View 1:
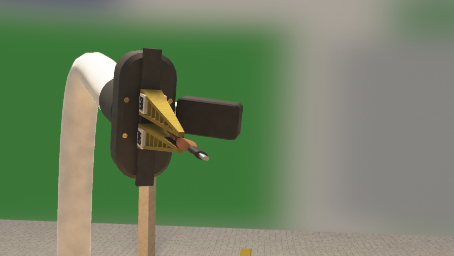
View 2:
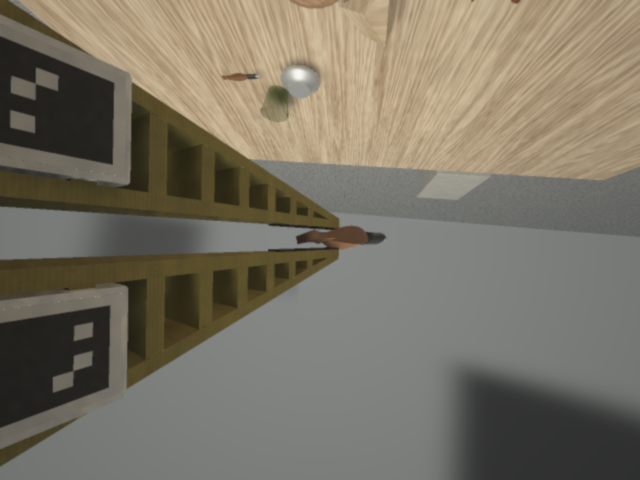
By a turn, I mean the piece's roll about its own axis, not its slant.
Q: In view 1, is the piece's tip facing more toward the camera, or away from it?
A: Toward
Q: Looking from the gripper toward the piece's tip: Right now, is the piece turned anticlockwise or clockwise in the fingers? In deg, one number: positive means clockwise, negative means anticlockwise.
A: -17
